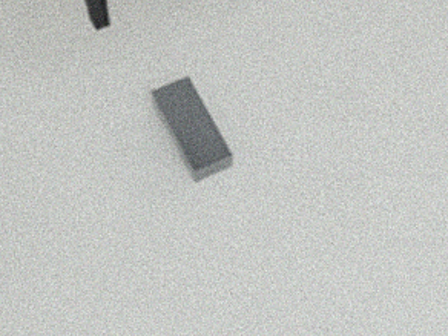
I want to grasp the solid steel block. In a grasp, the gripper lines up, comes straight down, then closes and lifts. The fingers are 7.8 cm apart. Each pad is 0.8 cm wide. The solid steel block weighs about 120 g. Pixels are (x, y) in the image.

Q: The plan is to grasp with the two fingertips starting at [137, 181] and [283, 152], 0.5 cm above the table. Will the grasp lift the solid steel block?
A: Yes
